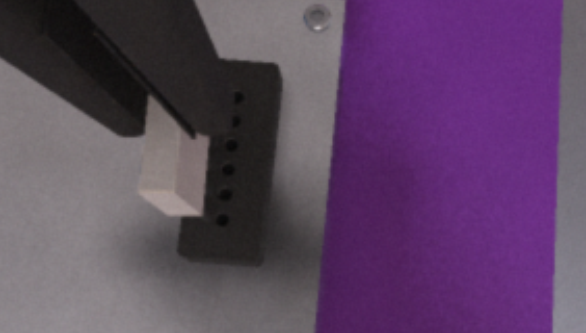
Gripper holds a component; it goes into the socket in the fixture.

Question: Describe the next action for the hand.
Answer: Swing the component's top 7° right and 2° down in the image, pivoting on its leading end. Roll it 3° clockwise, as seen from its top. Shift the component 0.31 cm right. Then push it straight in.
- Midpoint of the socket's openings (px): (229, 156)
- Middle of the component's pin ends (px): (212, 154)
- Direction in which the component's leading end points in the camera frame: [0.07, 0.22, 0.97]
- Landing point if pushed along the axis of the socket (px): (213, 155)
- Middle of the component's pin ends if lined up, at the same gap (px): (228, 155)
